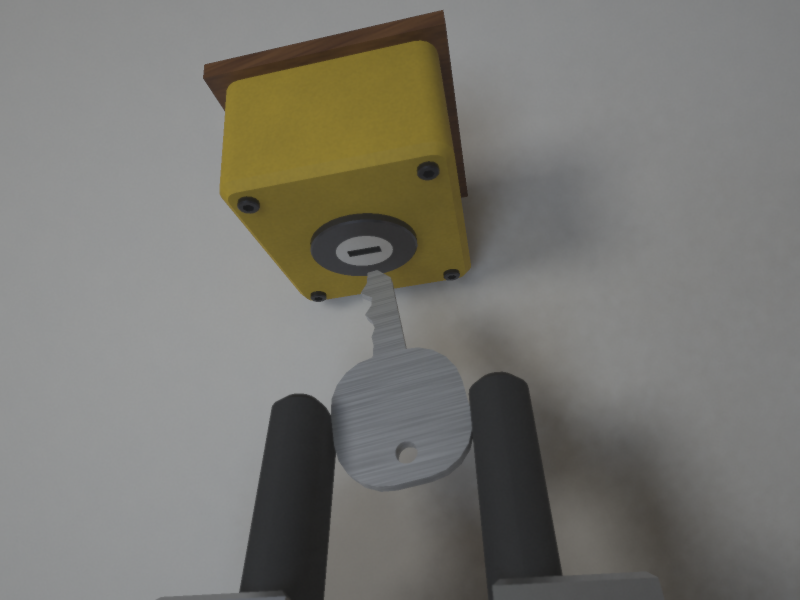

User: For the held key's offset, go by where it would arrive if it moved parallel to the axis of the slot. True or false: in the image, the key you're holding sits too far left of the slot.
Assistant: False
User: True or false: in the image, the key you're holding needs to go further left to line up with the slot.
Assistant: True
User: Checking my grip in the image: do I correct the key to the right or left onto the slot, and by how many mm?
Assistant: Left, 1.8 mm
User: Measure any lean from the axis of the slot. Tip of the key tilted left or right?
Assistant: Left
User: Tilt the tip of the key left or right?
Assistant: Right
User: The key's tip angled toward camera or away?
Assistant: away
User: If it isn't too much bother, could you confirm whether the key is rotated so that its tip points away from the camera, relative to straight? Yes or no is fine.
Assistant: Yes
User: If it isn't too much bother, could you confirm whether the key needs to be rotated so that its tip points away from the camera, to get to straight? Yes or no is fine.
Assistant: No
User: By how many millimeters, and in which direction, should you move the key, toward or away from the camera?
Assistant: 2.9 mm away from the camera
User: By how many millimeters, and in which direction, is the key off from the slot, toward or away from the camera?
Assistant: 2.9 mm toward the camera
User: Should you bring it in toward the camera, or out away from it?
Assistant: Out away from it
